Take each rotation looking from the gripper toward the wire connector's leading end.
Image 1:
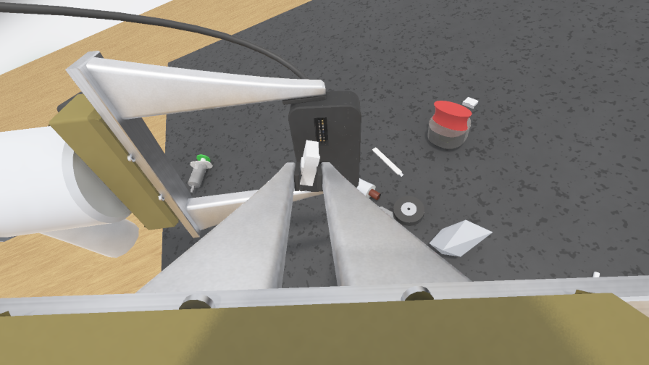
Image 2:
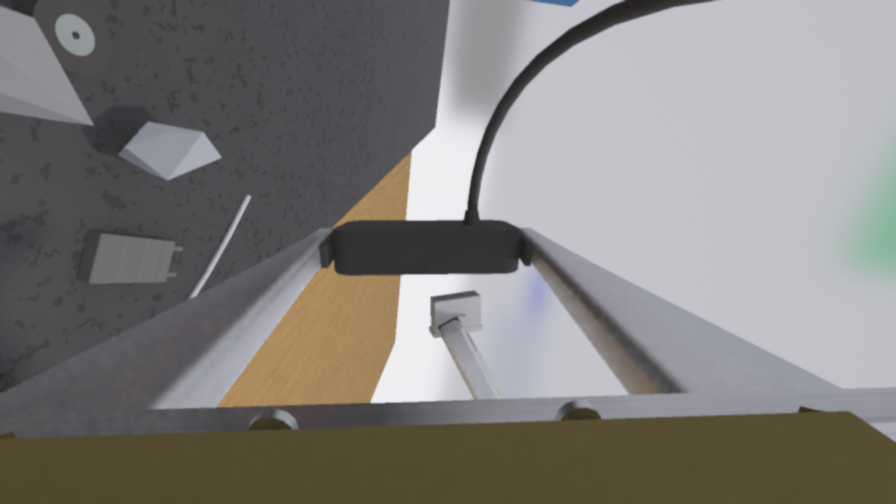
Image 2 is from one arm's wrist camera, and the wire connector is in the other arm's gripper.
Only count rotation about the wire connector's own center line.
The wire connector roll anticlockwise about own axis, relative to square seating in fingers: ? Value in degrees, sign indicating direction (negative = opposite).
-11

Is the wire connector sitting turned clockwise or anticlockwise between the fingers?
Clockwise
